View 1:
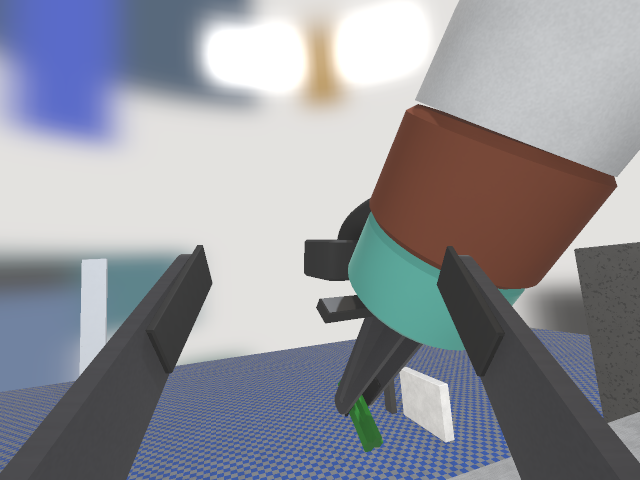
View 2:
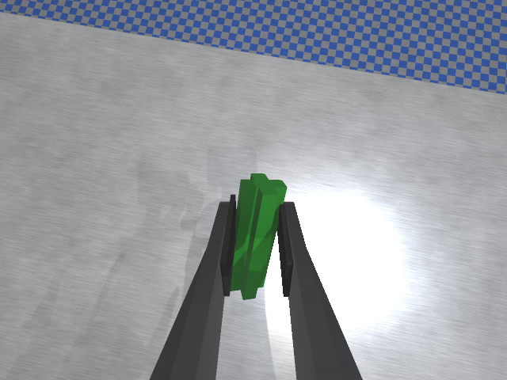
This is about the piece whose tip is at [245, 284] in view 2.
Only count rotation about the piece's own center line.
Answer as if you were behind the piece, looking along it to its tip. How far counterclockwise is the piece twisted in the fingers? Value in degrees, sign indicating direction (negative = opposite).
+16
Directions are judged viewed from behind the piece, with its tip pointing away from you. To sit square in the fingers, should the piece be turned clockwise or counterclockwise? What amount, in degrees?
clockwise, 16 deg
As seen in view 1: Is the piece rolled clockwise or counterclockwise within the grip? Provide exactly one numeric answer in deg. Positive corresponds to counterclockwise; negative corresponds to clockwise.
-16
